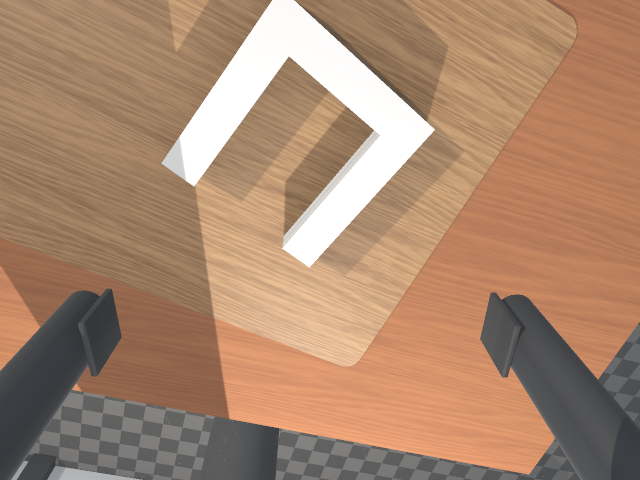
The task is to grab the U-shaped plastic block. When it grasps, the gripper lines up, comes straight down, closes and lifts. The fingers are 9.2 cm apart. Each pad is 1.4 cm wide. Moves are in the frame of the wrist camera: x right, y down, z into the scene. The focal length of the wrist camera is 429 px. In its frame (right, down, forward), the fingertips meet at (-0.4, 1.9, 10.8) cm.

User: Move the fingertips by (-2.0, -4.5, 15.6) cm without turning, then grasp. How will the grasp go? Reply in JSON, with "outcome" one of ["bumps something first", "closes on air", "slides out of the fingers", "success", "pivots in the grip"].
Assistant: {"outcome": "bumps something first"}

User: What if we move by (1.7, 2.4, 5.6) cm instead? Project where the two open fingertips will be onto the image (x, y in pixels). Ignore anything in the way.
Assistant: (233, 352) and (474, 353)

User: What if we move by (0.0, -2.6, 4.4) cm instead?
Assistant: (176, 217) and (437, 221)

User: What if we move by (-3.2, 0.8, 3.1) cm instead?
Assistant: (63, 322) and (350, 324)

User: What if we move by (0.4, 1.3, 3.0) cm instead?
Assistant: (175, 337) and (462, 339)
